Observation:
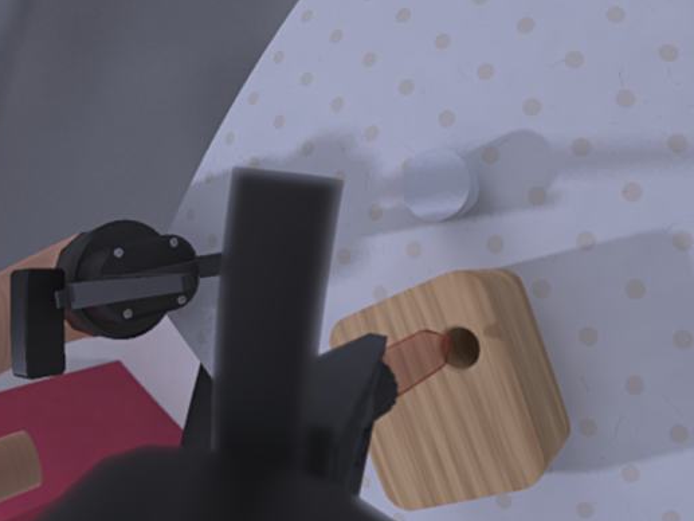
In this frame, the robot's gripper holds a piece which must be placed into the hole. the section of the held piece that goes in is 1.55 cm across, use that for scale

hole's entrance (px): (458, 348)
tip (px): (446, 340)
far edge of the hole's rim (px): (440, 355)
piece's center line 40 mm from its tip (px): (388, 374)
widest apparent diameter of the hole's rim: 44 px
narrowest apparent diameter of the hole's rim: 39 px
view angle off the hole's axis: 25 degrees
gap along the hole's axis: 8.8 mm
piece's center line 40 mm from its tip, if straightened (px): (391, 360)
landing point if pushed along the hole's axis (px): (455, 337)
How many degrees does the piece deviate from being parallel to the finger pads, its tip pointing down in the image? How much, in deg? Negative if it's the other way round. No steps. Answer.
-7
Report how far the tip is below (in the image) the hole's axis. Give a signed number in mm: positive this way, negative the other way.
-4.5
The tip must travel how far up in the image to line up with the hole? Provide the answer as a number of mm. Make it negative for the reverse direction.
-4.5
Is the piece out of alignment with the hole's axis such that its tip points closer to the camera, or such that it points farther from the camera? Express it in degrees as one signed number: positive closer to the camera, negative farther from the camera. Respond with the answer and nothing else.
4
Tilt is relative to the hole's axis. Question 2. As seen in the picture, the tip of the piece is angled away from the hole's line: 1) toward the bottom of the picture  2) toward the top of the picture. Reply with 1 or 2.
2
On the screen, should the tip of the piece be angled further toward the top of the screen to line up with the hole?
No
